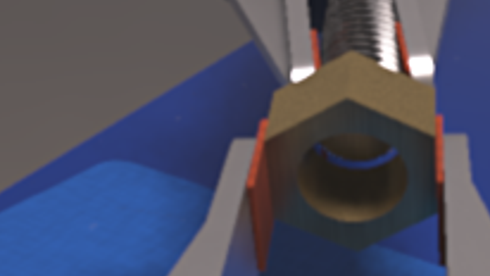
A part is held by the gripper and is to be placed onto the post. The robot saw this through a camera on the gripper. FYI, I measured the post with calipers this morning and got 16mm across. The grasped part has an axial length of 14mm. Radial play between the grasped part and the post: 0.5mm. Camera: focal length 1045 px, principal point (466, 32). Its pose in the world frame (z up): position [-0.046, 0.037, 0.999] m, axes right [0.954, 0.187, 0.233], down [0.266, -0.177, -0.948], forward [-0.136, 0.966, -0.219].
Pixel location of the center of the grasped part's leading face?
(357, 126)
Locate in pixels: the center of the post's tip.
(357, 126)
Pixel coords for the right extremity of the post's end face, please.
(401, 129)
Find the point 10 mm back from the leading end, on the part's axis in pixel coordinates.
(354, 163)
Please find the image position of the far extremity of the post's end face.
(354, 161)
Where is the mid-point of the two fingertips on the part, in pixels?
(354, 159)
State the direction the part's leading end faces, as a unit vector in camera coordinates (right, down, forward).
[-0.04, -0.50, 0.87]
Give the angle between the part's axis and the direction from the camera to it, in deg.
35
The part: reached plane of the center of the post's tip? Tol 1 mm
yes
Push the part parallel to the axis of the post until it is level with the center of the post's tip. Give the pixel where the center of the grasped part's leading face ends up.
(357, 126)
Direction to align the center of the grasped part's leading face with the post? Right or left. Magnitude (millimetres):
0.0 mm
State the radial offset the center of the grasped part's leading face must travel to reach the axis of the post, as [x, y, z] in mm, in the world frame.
[0.0, 0.0, 0.0]
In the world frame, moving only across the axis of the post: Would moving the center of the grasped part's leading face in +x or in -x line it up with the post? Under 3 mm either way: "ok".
ok
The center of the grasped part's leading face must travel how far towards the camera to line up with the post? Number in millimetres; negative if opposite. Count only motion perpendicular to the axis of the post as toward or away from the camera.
0.0
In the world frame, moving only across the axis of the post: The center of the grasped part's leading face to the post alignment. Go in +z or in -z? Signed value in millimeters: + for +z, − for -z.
0.0
